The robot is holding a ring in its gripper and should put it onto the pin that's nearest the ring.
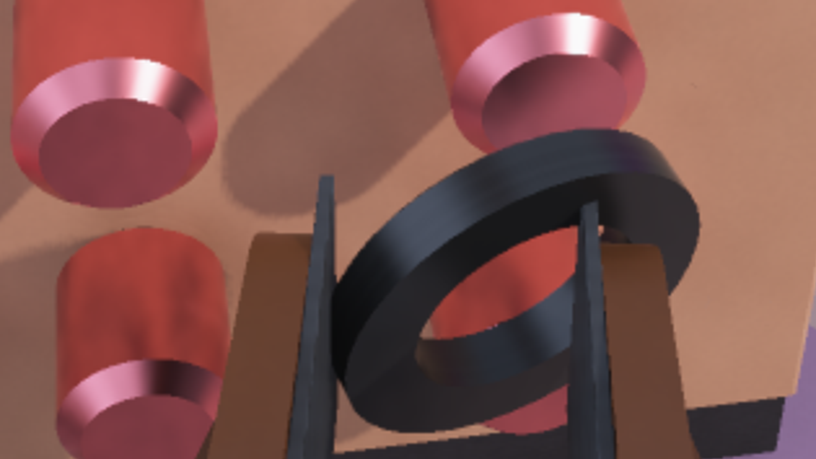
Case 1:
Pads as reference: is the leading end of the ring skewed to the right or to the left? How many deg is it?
Left, 27°
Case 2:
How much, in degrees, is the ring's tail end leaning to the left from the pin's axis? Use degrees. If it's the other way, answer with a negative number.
-14
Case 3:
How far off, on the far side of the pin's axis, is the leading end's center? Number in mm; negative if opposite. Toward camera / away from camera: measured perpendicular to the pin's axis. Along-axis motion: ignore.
-2
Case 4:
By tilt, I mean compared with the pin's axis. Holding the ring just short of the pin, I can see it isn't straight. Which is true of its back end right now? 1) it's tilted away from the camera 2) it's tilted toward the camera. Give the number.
1
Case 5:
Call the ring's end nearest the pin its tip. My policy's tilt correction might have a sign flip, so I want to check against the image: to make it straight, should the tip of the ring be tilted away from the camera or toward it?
The tip should be tilted away from the camera.
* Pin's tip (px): [554, 108]
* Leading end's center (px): [500, 260]
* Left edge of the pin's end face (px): [483, 128]
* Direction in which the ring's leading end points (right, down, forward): [-0.42, -0.63, 0.65]
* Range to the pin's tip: 14.5 cm
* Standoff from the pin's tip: 15 mm
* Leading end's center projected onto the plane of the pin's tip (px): [461, 111]
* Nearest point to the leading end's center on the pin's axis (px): [600, 255]
